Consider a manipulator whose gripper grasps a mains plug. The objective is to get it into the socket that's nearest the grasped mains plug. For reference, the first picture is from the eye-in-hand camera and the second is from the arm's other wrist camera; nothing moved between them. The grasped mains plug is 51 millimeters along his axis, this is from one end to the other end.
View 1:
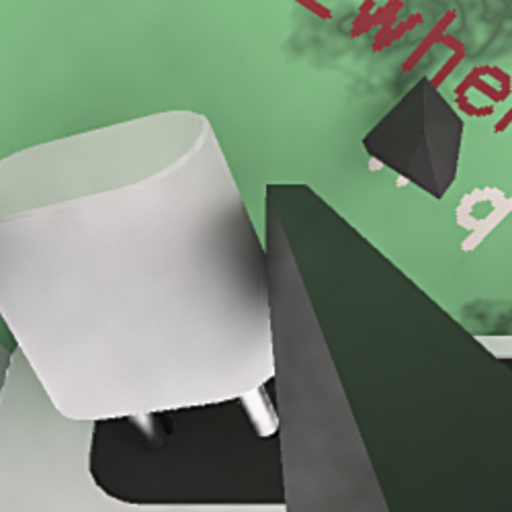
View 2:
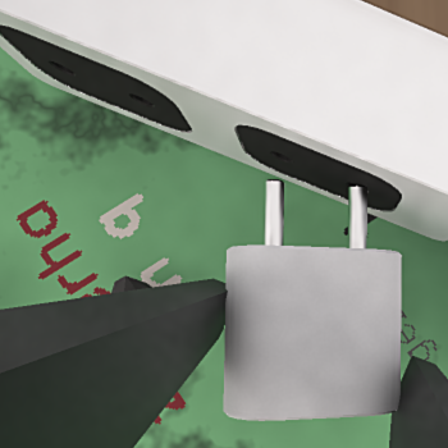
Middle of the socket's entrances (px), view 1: (217, 423)
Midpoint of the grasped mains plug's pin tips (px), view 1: (209, 435)
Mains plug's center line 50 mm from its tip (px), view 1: (76, 169)
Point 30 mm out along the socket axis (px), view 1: (216, 275)
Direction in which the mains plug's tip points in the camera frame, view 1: [0.35, 0.85, 0.39]
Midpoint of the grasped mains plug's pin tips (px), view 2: (317, 183)
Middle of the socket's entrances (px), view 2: (319, 172)
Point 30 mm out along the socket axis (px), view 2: (271, 290)
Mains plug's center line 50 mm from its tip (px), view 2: (314, 406)
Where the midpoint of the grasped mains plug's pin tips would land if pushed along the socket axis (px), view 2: (323, 166)
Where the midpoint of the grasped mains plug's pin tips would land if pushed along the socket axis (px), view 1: (210, 454)
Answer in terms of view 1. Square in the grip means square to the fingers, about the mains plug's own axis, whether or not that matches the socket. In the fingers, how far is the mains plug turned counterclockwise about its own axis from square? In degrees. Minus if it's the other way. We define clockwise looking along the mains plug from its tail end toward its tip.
-11
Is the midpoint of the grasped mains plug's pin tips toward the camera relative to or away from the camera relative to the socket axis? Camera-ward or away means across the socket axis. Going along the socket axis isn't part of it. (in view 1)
Toward
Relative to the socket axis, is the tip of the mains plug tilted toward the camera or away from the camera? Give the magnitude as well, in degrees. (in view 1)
Toward, 3°
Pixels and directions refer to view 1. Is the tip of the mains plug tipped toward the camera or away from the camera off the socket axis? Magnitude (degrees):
Toward, 3°
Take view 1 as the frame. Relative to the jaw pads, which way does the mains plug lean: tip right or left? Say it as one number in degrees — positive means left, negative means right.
-21
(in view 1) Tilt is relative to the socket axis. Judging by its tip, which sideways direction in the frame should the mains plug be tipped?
Left
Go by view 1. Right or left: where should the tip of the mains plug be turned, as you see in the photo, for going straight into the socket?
left
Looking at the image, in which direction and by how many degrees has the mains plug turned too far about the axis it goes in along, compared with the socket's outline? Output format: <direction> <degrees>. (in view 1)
clockwise 11
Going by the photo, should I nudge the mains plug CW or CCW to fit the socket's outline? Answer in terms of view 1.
Nudge it 11° CCW.
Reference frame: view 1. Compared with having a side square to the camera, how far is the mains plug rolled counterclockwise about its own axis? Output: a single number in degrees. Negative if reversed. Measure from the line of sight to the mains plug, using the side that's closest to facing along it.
-31
